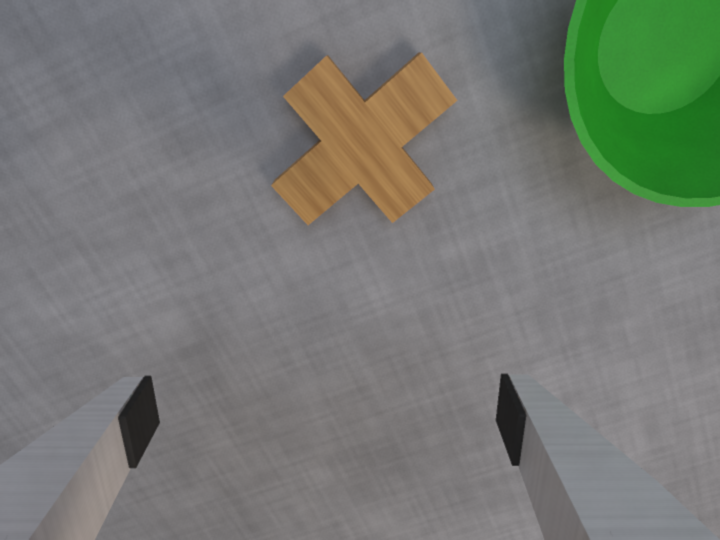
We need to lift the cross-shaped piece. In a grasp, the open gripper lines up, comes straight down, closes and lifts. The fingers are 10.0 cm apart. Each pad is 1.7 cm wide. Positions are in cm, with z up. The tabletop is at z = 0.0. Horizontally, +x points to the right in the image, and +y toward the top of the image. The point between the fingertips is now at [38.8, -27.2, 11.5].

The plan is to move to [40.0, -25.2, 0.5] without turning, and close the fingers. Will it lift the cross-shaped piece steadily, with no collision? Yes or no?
No

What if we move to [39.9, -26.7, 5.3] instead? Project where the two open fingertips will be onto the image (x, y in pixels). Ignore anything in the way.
[237, 291] and [489, 290]

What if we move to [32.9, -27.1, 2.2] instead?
[96, 272] and [317, 271]
